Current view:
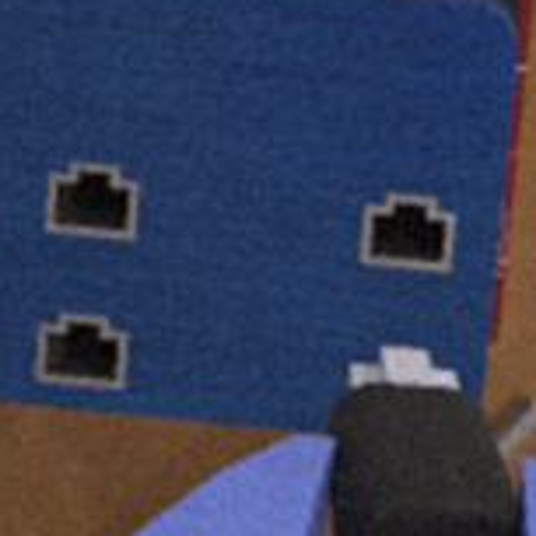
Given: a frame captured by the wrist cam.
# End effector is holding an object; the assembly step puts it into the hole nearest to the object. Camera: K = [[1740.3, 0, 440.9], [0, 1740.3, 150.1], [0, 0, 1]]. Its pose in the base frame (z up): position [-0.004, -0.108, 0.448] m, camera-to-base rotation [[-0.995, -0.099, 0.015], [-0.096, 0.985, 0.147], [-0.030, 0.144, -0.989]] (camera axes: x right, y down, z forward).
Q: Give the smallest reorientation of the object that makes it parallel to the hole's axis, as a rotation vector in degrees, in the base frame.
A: [0, 7, 0]
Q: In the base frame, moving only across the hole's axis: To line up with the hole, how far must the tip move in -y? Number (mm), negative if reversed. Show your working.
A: Move right ≈ -3.3 mm, along [-1.00, -0.10, 0.00]
Move down in the image ≈ -0.6 mm, along [-0.10, 1.00, 0.00]
y: -3.3 × -0.1 + -0.6 × 1.0 = -0.3 mm
So: 0.3
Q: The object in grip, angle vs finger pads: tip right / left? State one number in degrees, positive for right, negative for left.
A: -7
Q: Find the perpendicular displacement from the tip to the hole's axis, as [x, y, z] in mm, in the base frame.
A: [3.4, -0.3, 0.0]
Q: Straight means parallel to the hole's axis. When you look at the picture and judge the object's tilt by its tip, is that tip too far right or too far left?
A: The tip is too far left.
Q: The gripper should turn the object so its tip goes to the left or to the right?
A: So the tip goes to the right.
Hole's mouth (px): [407, 238]
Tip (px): [399, 395]
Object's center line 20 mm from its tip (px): [411, 451]
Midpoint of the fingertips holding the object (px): [424, 484]
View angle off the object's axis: 17°
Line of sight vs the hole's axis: 12°
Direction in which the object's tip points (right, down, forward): [-0.09, -0.15, 0.99]
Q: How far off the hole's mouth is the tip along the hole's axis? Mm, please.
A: Hard to tell when looking along the axis: about 68 to 98 mm. A look from the side would settle it.
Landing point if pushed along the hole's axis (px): [428, 241]
